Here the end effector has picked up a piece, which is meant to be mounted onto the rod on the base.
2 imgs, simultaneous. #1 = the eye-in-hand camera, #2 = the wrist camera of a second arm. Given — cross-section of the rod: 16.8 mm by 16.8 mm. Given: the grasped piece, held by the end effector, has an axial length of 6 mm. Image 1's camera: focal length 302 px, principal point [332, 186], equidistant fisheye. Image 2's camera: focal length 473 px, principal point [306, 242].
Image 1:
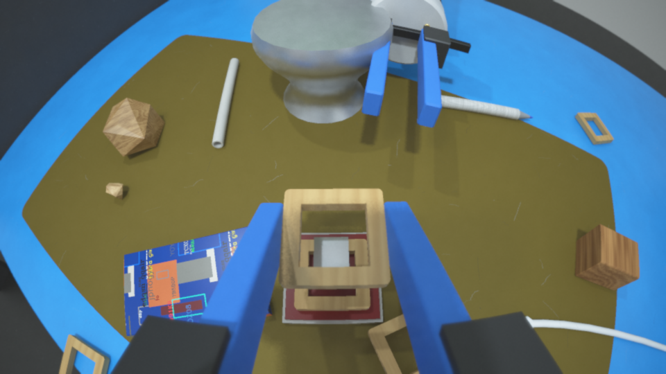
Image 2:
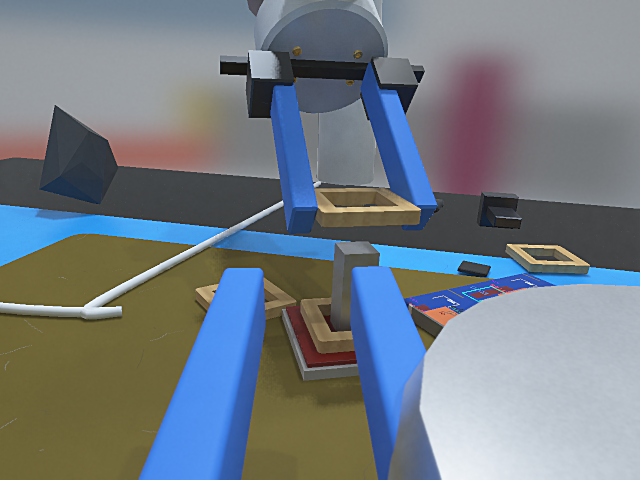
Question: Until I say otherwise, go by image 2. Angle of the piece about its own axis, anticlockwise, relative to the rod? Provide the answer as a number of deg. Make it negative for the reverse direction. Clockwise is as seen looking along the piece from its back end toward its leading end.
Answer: 0
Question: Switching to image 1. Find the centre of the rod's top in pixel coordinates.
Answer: [331, 253]
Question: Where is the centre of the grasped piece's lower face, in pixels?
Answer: [334, 239]
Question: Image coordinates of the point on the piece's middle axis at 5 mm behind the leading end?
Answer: [334, 235]
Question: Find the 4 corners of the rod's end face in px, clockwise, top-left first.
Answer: [314, 237], [348, 236], [349, 269], [313, 269]
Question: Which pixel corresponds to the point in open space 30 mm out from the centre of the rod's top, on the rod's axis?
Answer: [330, 227]
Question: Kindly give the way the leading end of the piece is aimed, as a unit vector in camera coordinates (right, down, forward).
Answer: [0.00, 0.53, 0.85]
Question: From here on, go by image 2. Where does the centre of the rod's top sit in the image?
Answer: [356, 247]
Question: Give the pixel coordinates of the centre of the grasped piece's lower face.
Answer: [356, 212]
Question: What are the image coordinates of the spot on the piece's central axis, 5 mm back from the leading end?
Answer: [357, 201]
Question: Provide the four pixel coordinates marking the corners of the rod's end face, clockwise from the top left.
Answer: [334, 242], [367, 241], [380, 253], [344, 254]
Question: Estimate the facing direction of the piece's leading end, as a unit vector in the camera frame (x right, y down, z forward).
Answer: [-0.03, 0.94, 0.33]
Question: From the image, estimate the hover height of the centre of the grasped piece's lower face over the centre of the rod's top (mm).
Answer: 17.2
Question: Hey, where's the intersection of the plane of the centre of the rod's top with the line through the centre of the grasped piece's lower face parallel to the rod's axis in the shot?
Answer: [354, 247]
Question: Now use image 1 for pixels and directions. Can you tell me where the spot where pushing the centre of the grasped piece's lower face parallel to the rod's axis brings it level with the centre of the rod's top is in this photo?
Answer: [334, 253]
